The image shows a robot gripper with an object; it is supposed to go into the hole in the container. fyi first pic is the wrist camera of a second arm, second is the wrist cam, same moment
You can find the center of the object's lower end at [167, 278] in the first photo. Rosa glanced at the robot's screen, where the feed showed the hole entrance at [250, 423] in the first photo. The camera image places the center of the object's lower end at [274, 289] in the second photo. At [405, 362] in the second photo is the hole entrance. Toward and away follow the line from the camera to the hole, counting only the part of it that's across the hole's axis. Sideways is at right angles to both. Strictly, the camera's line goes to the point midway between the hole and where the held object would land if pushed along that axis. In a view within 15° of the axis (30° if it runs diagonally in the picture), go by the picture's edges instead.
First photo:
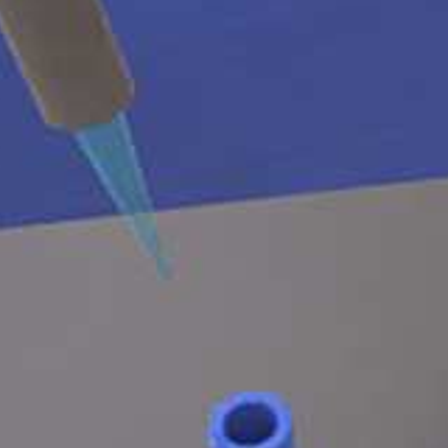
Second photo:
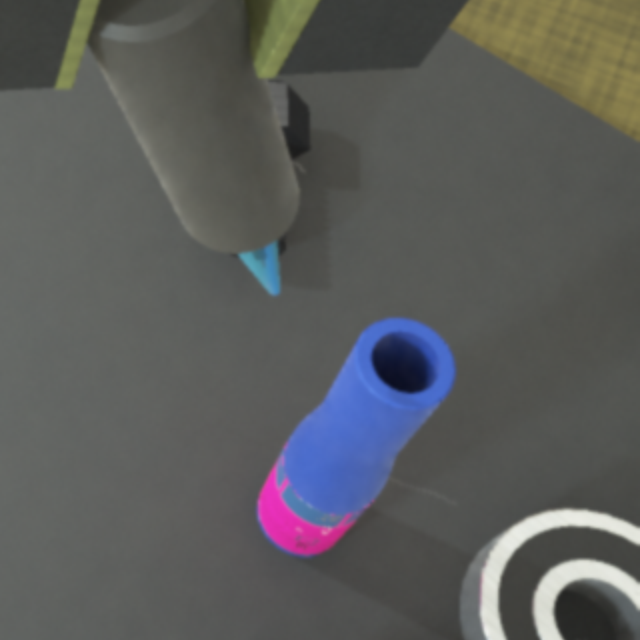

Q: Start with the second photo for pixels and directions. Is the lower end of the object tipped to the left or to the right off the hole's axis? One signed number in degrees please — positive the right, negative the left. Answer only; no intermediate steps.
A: 11

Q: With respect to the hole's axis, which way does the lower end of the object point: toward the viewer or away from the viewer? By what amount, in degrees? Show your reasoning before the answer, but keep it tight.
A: Lower end at [274, 289]
50 mm back along its center line: [218, 153]
If it were straight, that would be at [328, 131]
The difference has a component of 59.2 px toward the viewer
At about 7.89 px/mm, that's 59.2 / 7.89 = 7.5 mm
Its upper end leans asin(7.5 / 50) = 9° that way, so its lower end points away from the viewer
Answer: Away, 9°
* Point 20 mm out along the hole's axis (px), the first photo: [237, 348]
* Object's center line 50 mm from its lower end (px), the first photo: [56, 27]
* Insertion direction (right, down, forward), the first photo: [-0.01, 0.73, 0.68]
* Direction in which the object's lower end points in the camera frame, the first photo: [0.20, 0.79, 0.58]
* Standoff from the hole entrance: 19.6 mm
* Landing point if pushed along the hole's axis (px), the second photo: [259, 332]
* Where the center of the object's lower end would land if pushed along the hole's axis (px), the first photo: [182, 351]

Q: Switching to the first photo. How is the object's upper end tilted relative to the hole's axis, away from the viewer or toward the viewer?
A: Away

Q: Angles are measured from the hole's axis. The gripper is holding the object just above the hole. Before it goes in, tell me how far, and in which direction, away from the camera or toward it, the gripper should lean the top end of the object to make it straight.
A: 10 degrees, toward the camera

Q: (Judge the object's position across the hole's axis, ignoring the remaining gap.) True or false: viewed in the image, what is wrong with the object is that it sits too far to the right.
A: False

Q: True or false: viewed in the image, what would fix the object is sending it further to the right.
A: True
